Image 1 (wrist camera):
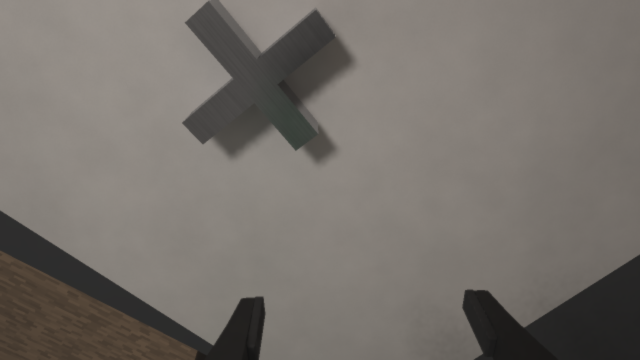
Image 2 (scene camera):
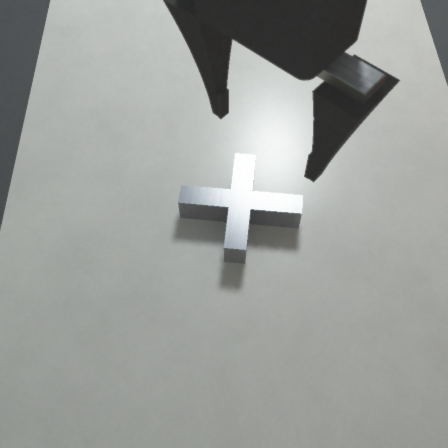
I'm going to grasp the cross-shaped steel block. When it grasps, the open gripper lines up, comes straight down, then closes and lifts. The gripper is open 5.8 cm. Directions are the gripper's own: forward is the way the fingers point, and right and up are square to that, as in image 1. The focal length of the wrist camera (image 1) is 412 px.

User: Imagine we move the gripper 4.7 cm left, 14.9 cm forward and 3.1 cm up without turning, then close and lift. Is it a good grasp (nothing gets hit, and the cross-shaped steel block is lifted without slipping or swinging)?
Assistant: Yes

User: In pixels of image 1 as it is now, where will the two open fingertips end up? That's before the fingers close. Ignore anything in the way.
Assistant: (206, 87) and (305, 84)

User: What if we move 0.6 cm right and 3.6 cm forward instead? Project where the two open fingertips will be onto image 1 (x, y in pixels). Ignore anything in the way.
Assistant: (291, 236) and (448, 231)

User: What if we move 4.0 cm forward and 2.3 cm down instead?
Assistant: (280, 279) and (423, 274)

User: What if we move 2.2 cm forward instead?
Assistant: (271, 259) and (441, 253)

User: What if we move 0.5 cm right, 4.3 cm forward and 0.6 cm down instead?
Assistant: (290, 240) and (437, 235)

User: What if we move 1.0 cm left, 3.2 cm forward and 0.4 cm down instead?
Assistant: (247, 253) and (405, 248)

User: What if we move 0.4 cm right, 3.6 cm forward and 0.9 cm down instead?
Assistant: (288, 255) and (440, 250)

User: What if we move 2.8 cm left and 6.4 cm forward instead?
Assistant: (216, 201) and (350, 197)
